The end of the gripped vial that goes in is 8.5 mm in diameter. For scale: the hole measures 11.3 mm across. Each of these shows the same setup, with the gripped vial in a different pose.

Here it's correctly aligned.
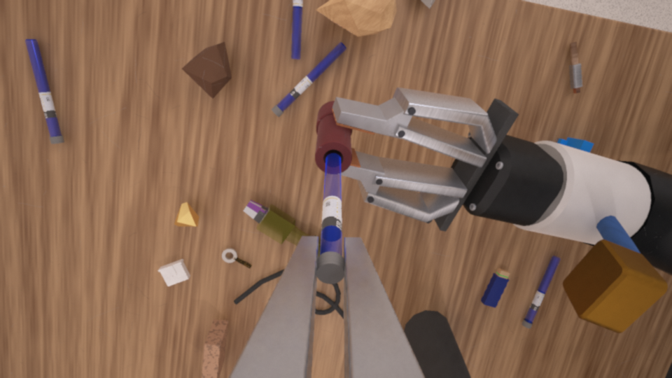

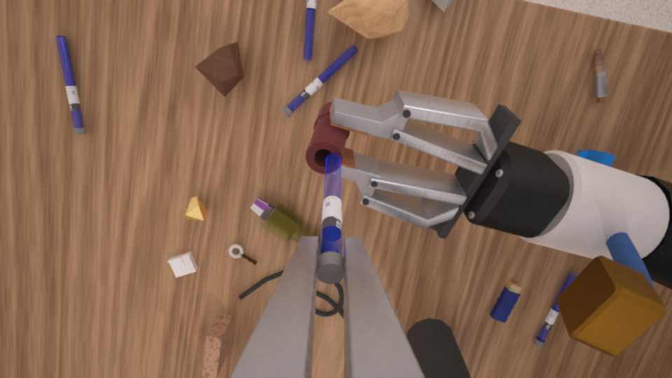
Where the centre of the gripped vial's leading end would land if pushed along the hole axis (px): [333, 158]

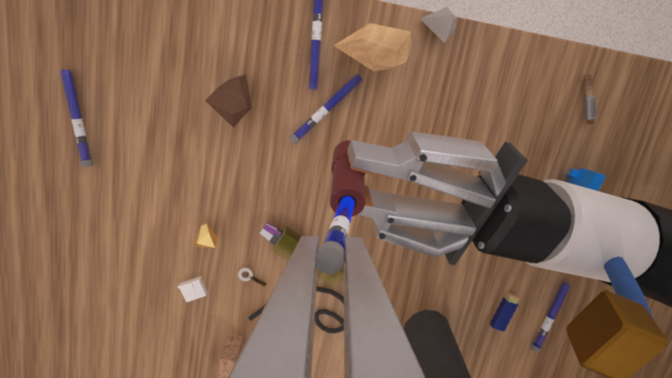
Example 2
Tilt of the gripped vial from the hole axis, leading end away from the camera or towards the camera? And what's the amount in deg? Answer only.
21° away
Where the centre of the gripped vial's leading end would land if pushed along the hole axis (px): [347, 200]
